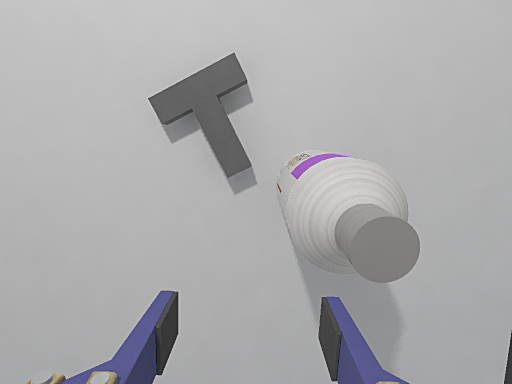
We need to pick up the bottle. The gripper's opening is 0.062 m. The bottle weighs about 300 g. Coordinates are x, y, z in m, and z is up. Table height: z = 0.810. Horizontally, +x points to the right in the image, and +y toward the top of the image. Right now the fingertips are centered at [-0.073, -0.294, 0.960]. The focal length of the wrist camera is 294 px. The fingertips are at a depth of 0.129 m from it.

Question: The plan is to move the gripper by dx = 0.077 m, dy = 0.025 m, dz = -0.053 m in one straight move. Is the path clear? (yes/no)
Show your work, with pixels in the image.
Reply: Path of the gripper's tip: [249, 314] to [380, 224]
Height above the table: 0.150 m to 0.097 m
After 0.039 m, a finger hits the bottle at [375, 255].
Answer: no
